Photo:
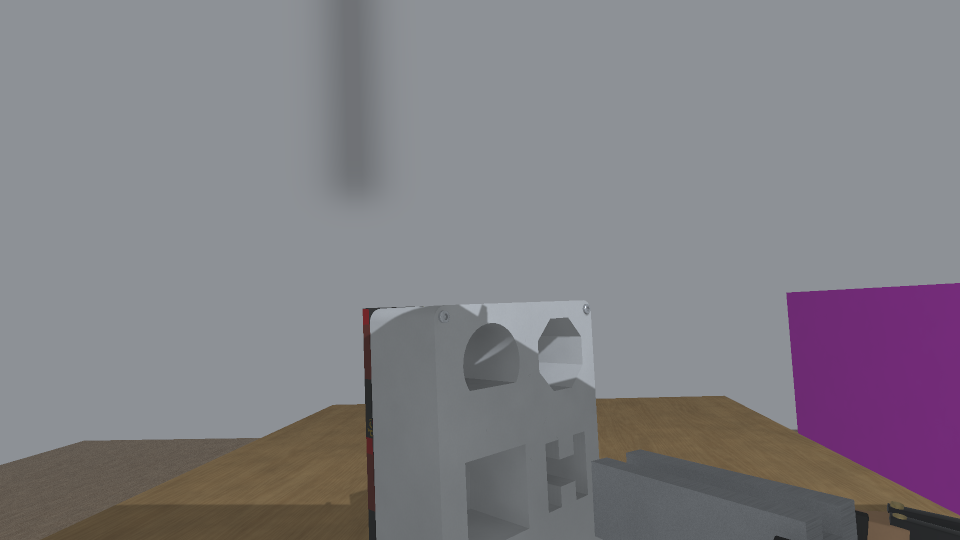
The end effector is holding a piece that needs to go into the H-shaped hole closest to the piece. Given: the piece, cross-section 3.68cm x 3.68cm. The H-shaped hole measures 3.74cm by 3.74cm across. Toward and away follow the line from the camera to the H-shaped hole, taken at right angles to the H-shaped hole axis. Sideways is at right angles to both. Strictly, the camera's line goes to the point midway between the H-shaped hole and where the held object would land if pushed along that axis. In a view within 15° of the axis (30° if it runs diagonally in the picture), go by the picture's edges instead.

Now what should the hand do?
Tilt the piece's back end 4 degrees up in the image and 10 degrees away from the camera, pivoting on its tip. Shift the piece 5 mm up in the image and 3 mm away from the camera. Then push it straight in.
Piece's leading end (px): [618, 490]
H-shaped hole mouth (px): [567, 470]
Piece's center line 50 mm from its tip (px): [703, 518]
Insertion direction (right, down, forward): [-0.70, 0.08, 0.71]
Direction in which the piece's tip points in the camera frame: [-0.55, 0.09, 0.83]
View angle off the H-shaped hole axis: 54 degrees
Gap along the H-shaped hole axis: 36 mm
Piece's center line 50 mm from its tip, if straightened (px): [714, 513]
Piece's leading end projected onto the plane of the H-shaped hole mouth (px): [563, 477]
